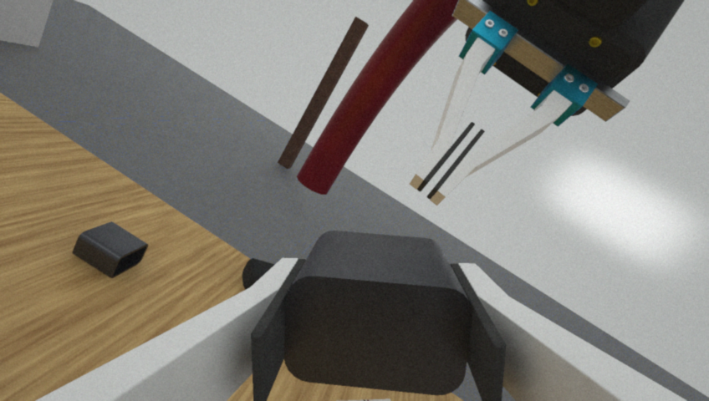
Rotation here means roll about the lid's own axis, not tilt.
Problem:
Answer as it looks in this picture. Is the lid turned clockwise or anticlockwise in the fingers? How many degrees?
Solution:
3° clockwise
